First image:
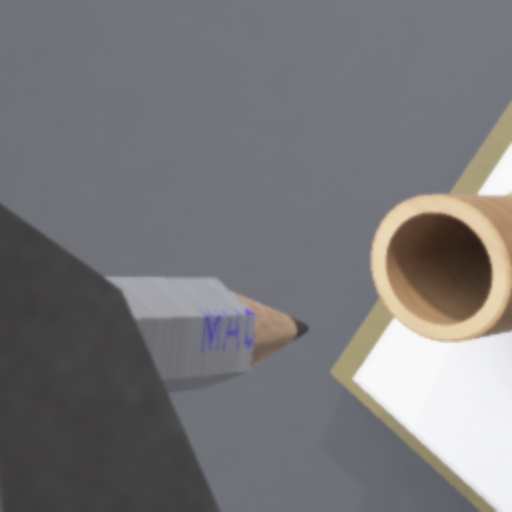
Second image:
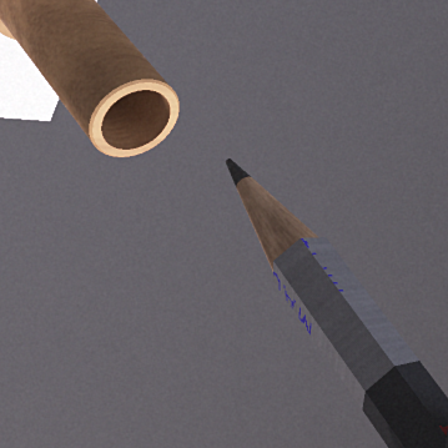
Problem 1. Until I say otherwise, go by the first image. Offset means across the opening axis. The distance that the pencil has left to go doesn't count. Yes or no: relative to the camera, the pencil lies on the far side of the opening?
Yes

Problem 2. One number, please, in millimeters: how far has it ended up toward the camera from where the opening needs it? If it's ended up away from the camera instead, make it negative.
-6.6 mm

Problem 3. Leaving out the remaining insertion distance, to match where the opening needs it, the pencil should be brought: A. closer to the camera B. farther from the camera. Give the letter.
A

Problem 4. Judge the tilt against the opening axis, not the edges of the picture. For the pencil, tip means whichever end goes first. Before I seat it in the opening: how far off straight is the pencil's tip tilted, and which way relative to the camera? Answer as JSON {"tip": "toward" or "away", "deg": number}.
{"tip": "away", "deg": 4}

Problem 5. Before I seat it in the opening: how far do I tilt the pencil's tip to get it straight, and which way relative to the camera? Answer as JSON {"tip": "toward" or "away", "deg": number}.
{"tip": "toward", "deg": 4}

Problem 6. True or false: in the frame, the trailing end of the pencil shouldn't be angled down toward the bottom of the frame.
False

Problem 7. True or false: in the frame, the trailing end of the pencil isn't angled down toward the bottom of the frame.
True

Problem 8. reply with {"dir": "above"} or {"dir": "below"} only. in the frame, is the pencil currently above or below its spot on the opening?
{"dir": "below"}

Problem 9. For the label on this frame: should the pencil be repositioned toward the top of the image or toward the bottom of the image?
Top
